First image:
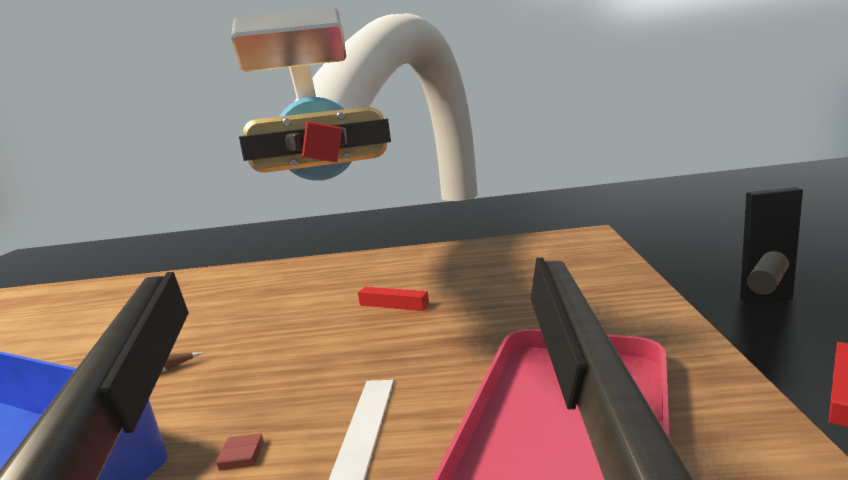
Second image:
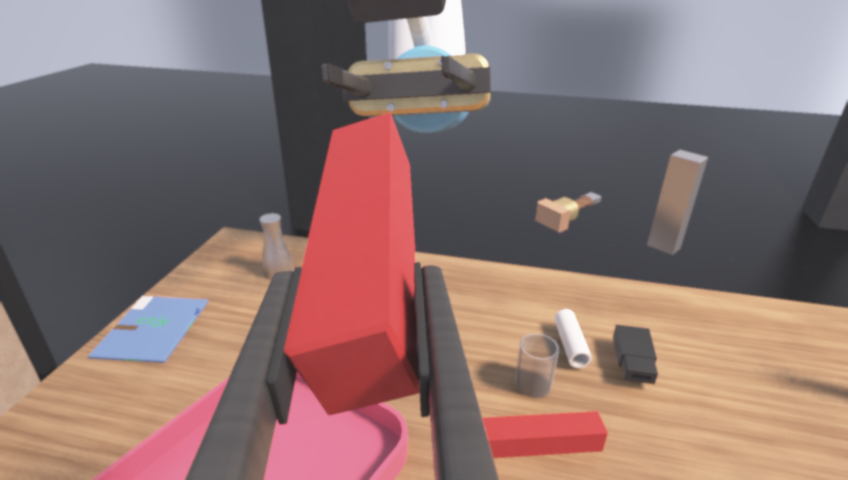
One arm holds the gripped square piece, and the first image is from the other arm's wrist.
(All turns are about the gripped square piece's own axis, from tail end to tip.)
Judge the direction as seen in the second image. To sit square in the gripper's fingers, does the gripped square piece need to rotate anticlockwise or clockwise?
Clockwise

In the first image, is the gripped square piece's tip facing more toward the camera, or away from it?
Toward

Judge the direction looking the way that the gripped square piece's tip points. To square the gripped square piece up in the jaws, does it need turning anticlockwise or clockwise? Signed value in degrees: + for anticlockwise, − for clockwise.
-17

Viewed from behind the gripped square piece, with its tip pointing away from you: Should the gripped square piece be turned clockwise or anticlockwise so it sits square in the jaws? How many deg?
Clockwise, 17°

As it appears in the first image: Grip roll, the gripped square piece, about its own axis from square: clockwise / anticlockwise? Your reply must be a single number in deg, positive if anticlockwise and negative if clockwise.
-17
